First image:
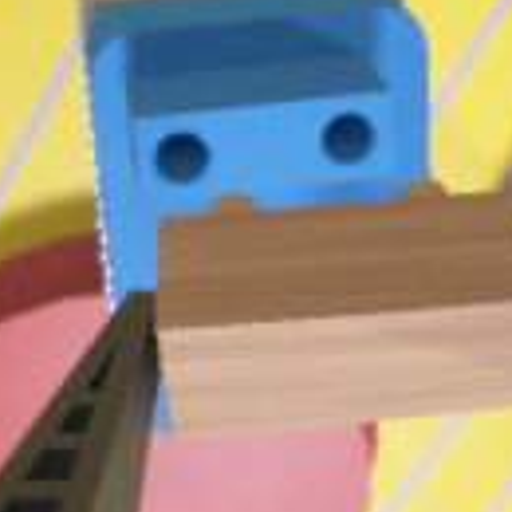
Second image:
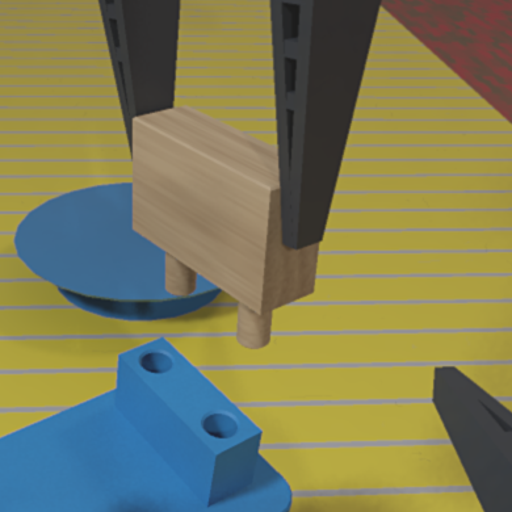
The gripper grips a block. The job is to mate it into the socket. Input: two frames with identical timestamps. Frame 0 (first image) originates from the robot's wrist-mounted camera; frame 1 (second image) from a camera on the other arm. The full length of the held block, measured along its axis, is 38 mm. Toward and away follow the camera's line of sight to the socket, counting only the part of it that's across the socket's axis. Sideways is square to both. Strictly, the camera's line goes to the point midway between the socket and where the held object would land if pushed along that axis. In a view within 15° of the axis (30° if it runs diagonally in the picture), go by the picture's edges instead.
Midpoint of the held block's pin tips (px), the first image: (328, 207)
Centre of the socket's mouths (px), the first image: (266, 148)
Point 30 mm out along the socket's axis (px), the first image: (306, 240)
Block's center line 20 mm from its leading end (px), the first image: (345, 282)
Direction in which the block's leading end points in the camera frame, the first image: [-0.11, -0.35, 0.93]
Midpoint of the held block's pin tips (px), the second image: (215, 314)
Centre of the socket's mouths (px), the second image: (187, 391)
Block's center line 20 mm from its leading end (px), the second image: (219, 229)
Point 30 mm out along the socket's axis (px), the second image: (201, 284)
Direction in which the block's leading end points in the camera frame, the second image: [-0.03, 0.88, 0.48]
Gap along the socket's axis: 24 mm
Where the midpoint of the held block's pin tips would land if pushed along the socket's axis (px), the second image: (202, 399)
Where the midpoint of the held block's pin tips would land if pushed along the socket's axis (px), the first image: (292, 136)
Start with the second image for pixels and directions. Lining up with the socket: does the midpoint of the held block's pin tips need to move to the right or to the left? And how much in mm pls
Left, 4 mm
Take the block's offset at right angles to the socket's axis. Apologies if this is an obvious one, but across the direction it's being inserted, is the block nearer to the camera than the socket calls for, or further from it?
nearer
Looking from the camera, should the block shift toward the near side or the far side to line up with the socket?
Far side
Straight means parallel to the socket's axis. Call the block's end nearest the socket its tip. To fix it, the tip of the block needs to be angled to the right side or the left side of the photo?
It needs to be angled to the left side.
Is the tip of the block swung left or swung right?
It's swung right.
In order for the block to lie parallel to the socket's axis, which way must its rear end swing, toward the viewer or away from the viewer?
Toward
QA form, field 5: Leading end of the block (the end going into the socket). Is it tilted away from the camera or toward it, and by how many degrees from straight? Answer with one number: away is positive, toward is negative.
-4°
